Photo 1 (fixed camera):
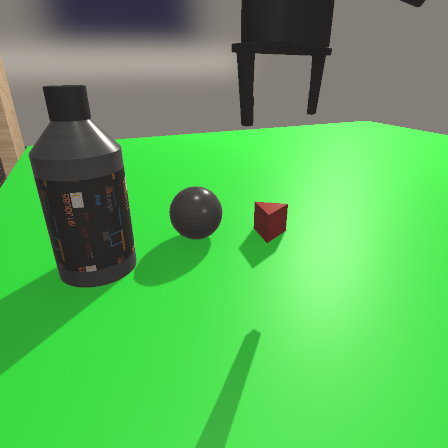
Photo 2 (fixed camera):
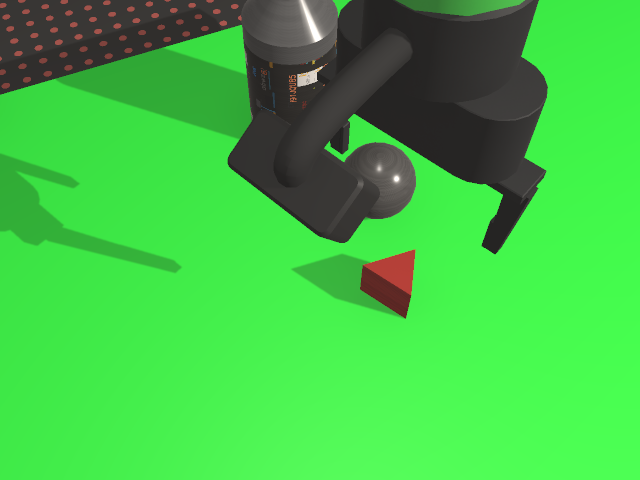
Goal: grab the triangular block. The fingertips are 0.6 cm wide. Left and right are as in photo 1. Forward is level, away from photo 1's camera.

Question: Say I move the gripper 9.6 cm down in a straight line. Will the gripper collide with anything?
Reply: No.
